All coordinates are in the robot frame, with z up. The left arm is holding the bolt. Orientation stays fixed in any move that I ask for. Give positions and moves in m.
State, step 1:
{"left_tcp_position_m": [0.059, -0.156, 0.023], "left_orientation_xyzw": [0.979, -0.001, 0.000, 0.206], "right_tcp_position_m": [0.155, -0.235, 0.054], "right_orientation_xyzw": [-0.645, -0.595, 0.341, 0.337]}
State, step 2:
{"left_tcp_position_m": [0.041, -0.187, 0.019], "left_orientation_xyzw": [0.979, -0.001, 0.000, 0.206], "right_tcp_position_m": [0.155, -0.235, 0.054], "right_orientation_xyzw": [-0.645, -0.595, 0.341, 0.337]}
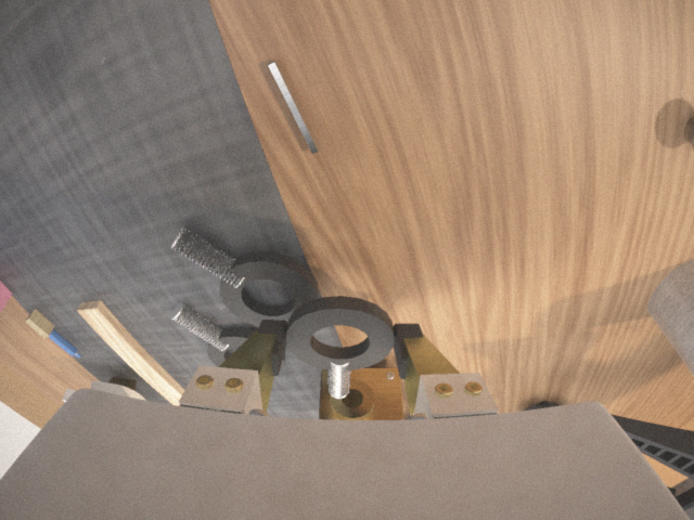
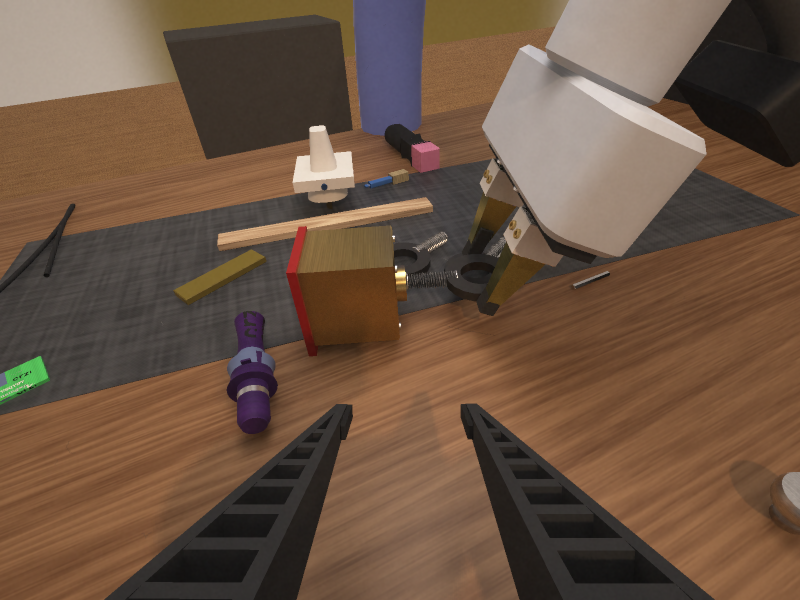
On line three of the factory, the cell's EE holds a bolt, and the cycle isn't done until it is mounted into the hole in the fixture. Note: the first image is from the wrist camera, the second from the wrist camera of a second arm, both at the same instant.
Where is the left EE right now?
[0.041, -0.187, 0.019]

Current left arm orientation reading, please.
[0.979, -0.001, 0.000, 0.206]
